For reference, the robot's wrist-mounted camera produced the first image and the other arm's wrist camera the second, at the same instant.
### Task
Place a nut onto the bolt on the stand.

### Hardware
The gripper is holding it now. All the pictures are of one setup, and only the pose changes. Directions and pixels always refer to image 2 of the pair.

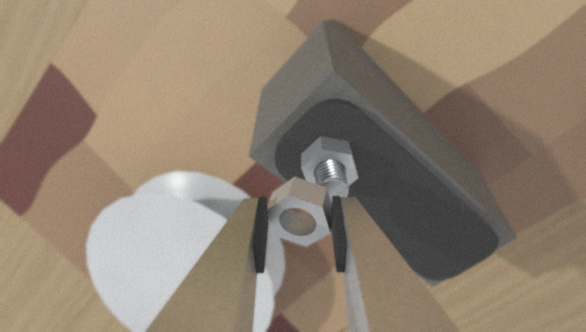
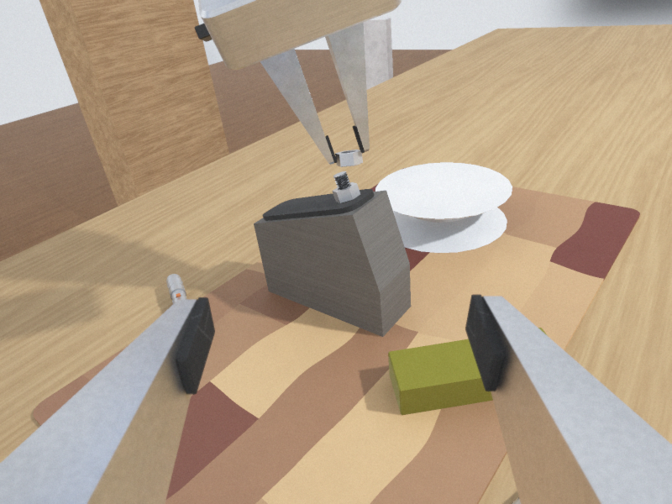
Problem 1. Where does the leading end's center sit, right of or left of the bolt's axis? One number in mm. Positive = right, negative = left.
+7
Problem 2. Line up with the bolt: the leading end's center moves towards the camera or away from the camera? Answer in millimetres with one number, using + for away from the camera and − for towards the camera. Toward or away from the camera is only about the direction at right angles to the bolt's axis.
0
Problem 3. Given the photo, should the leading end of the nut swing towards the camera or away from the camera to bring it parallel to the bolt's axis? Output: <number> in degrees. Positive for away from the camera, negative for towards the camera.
+1
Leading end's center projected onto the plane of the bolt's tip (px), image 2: (351, 169)
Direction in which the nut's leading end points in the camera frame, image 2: [0.13, 0.94, 0.32]

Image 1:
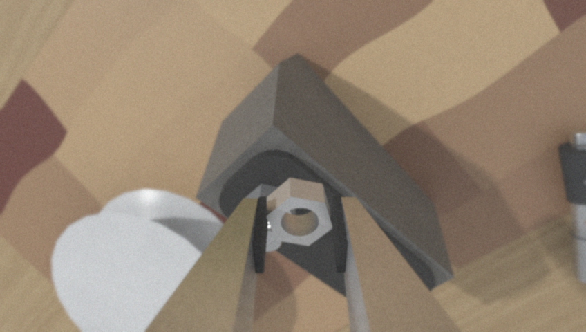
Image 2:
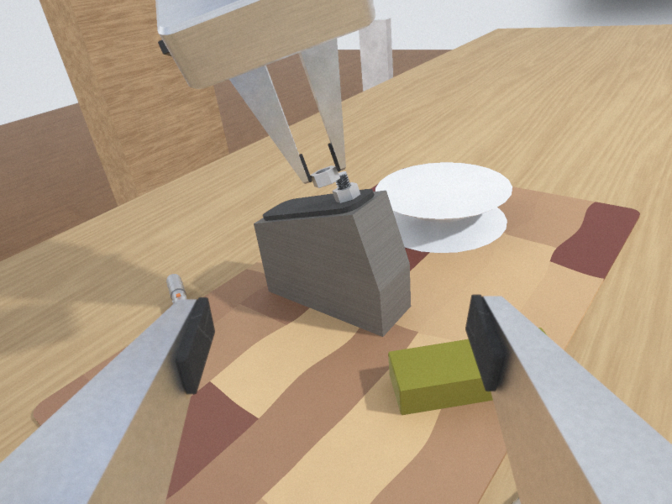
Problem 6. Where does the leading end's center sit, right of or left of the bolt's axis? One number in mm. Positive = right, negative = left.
-8
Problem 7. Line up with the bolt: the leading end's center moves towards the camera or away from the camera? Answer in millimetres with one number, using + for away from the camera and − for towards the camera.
+13
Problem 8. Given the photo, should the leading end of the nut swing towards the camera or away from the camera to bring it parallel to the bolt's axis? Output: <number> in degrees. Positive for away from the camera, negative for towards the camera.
0
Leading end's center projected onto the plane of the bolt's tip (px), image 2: (327, 183)
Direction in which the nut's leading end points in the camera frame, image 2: [0.36, 0.87, 0.34]
